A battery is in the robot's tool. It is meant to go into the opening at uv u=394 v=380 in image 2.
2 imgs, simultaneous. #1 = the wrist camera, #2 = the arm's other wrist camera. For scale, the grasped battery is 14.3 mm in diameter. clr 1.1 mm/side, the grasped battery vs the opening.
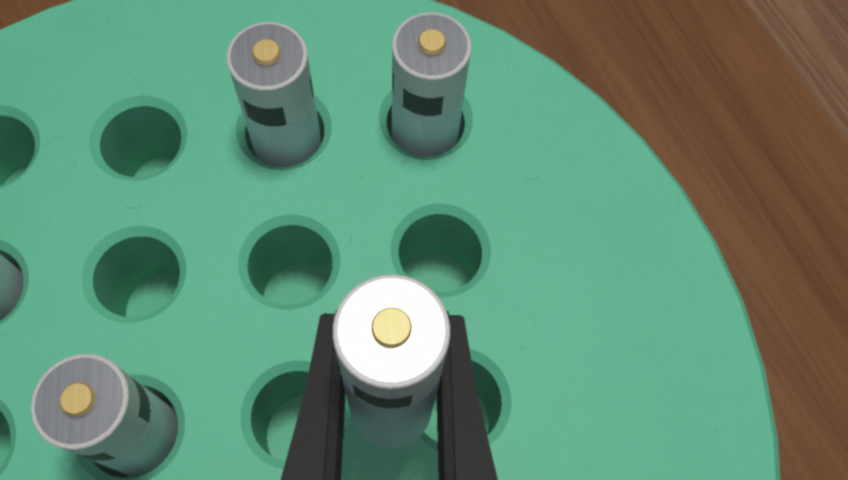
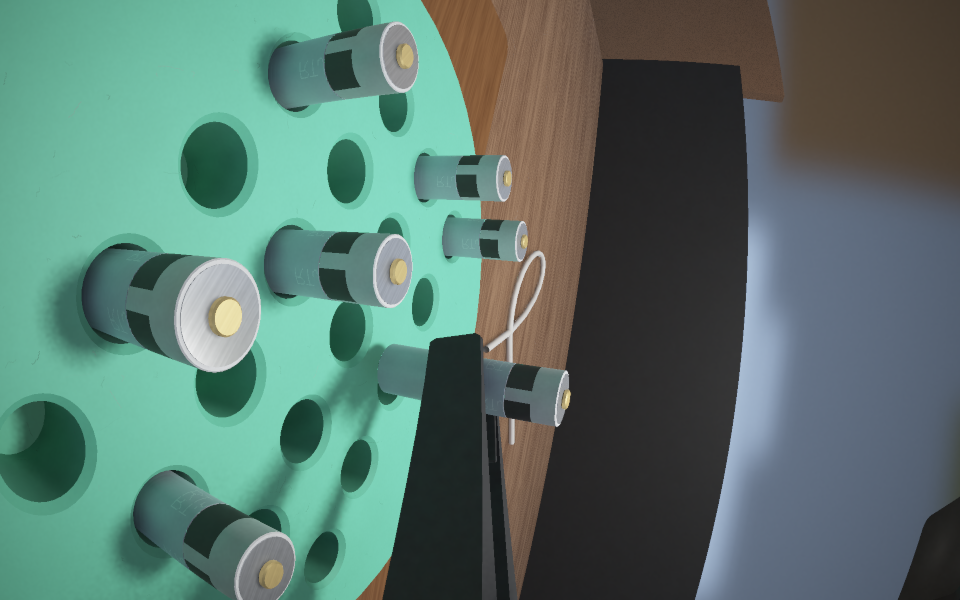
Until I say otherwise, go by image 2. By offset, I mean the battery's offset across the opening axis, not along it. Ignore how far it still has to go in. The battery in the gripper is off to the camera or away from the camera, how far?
To the camera, 11.9 mm.
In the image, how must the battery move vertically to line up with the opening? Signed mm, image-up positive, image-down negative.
-3.3 mm
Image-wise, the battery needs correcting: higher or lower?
Lower
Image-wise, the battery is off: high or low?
High
